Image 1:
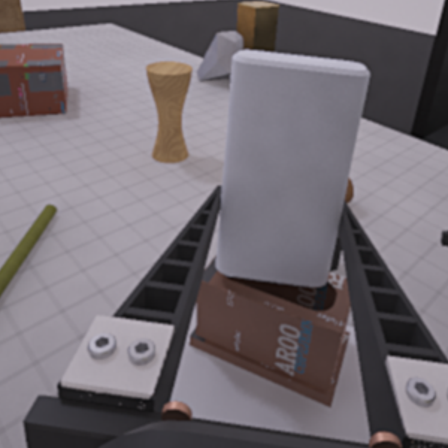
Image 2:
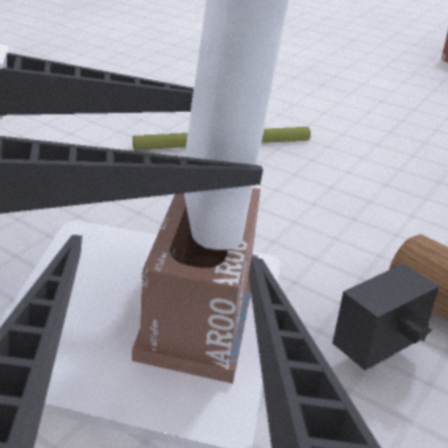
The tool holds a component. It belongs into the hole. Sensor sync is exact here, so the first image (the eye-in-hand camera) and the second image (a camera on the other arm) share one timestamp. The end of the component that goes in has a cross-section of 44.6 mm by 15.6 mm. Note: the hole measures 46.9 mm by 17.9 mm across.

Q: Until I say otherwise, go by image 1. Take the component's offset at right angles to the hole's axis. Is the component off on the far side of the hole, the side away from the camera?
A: Yes

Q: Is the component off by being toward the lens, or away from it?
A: Away from the lens, 0.9 mm.

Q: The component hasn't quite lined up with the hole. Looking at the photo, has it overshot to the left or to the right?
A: It has overshot to the left.

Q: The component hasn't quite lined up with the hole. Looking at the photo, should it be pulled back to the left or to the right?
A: It should be pulled back to the right.

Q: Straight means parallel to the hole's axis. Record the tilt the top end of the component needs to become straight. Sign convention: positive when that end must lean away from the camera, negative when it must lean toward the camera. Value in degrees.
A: -4°

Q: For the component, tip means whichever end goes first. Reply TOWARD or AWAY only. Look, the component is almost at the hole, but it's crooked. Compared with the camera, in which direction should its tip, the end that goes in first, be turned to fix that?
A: AWAY

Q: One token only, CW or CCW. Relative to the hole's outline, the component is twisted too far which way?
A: CCW
